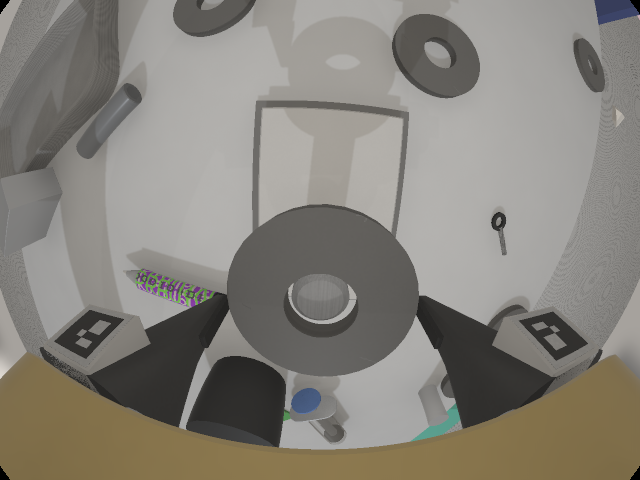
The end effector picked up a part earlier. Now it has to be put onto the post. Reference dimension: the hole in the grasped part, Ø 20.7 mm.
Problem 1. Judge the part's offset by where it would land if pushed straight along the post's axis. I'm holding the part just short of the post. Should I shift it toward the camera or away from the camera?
I should shift it away from the camera.

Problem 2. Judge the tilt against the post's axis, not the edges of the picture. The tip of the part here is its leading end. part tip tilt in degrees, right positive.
4

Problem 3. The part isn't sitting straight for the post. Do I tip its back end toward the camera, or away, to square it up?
Away

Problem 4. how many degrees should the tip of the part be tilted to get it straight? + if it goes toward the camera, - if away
+4°

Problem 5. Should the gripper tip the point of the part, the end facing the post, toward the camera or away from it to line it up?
Toward the camera
